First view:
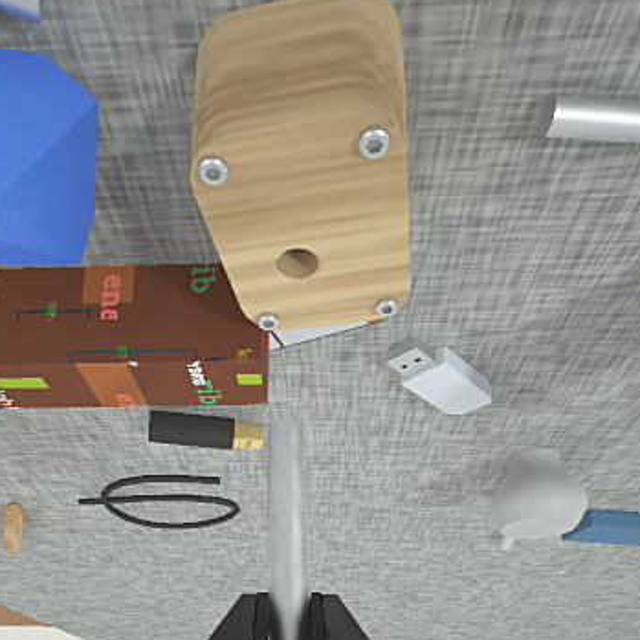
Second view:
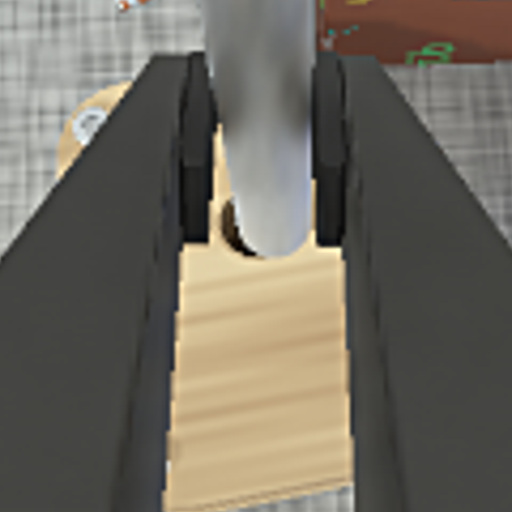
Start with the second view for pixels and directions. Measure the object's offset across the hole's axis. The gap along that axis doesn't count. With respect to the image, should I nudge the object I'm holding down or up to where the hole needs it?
up
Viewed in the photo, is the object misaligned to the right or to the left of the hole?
Right
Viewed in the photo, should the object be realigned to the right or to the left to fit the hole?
Left
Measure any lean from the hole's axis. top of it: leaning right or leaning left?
left
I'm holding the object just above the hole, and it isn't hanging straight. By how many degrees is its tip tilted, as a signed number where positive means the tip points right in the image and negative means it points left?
2°
